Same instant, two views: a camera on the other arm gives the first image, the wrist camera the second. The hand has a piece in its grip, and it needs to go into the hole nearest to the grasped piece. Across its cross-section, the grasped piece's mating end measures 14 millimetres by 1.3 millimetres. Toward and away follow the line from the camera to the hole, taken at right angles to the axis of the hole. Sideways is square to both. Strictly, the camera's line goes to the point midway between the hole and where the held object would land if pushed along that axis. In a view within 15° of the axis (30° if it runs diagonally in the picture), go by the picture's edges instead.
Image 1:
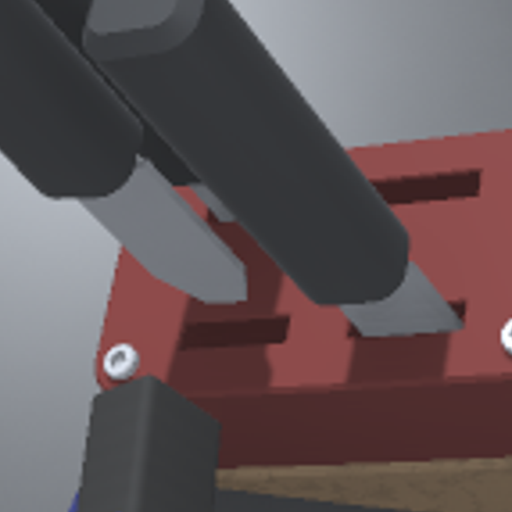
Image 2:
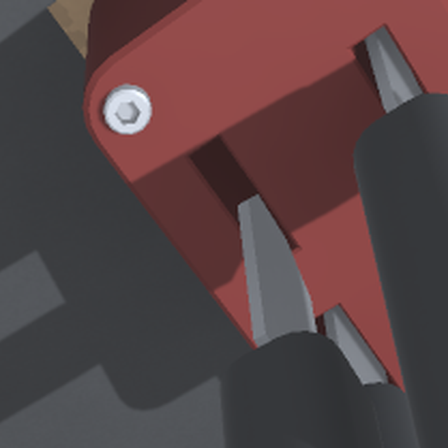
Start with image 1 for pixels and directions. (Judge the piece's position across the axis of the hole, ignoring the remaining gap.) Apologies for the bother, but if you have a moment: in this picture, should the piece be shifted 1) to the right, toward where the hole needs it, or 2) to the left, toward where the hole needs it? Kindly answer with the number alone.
2
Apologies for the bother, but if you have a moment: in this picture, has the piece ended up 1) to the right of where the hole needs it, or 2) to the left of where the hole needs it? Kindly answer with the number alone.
1
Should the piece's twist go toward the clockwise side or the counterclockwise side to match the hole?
counterclockwise
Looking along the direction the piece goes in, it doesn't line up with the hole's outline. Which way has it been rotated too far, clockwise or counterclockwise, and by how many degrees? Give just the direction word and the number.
clockwise 3
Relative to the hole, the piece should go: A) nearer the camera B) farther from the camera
A
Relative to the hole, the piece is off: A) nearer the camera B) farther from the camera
B
